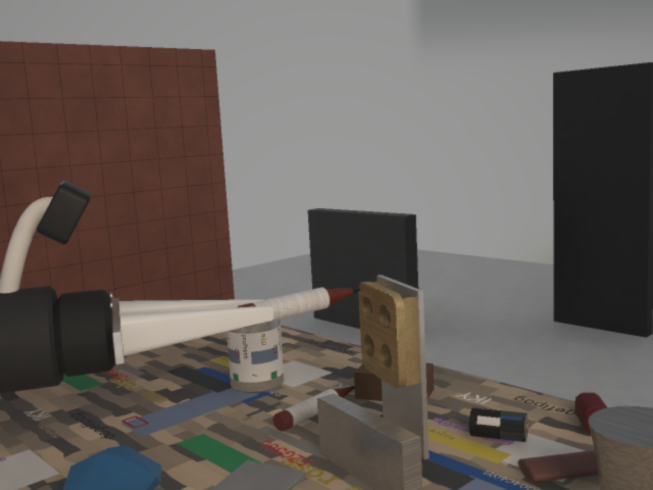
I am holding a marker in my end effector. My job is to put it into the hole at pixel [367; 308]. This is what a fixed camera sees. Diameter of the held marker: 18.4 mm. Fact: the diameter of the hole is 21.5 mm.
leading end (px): (360, 289)
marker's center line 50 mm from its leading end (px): (312, 300)
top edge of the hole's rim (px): (365, 296)
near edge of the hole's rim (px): (372, 307)
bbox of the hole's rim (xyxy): [362, 296, 372, 319]
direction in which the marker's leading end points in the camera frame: [0.83, -0.15, 0.53]
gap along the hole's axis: 11.0 mm
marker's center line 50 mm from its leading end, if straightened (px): (307, 297)
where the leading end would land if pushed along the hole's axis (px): (371, 287)
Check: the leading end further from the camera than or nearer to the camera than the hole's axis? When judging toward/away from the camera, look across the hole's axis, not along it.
nearer
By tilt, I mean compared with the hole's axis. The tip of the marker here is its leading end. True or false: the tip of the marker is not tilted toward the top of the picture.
False
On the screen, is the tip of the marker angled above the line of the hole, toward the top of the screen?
Yes
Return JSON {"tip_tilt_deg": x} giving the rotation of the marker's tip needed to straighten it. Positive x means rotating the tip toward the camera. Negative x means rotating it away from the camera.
{"tip_tilt_deg": 11}
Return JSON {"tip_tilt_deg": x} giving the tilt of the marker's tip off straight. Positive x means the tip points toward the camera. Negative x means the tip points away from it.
{"tip_tilt_deg": -11}
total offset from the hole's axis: 23.6 mm
